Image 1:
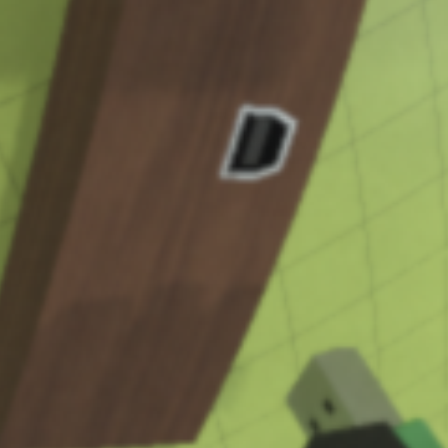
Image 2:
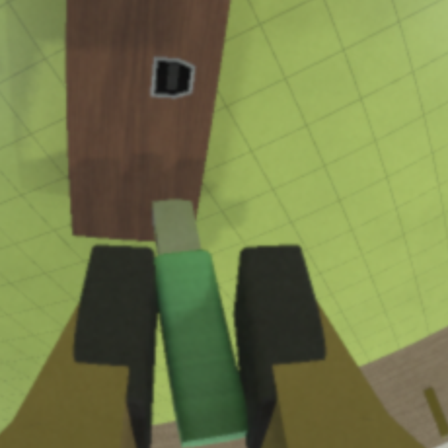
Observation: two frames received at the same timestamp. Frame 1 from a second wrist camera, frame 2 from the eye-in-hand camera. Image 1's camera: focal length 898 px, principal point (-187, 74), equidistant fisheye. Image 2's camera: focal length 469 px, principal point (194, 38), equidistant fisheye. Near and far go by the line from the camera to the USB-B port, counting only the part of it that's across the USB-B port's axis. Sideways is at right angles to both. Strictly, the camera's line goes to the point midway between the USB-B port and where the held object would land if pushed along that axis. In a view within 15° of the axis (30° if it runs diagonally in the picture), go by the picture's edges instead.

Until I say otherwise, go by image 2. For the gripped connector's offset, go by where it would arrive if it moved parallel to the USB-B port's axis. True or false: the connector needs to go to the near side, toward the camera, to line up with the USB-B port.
True
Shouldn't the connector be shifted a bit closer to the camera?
Yes
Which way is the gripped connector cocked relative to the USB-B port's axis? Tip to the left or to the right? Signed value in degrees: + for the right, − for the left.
-6
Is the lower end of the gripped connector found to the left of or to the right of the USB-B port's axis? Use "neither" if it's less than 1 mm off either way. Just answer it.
left
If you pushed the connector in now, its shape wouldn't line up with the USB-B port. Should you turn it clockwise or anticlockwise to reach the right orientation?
Turn it clockwise.
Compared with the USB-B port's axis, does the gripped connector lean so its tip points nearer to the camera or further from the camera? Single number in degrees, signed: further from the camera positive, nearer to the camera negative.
-12
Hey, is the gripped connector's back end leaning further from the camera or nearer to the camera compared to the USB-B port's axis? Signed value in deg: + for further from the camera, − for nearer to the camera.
12
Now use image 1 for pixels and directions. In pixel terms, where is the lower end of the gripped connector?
(321, 369)
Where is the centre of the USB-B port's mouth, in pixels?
(259, 144)
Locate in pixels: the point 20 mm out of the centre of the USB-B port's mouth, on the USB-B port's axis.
(343, 228)
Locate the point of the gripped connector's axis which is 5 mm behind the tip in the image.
(343, 403)
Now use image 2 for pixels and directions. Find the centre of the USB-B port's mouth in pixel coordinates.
(172, 78)
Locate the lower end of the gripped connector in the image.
(171, 210)
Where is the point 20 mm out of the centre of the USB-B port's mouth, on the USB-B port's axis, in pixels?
(175, 129)
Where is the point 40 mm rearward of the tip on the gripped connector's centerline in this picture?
(210, 418)
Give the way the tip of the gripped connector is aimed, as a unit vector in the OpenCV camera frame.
[-0.17, -0.56, 0.81]
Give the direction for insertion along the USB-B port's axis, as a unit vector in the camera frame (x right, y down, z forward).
[-0.07, -0.39, 0.92]
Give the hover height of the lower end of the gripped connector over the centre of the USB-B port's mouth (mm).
25.8 mm
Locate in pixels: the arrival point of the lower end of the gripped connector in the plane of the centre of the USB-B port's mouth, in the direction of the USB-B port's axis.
(168, 134)
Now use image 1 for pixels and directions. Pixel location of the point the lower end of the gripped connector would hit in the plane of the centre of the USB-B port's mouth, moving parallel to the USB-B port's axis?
(226, 245)
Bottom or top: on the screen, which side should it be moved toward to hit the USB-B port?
top
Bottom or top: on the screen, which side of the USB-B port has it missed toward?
bottom
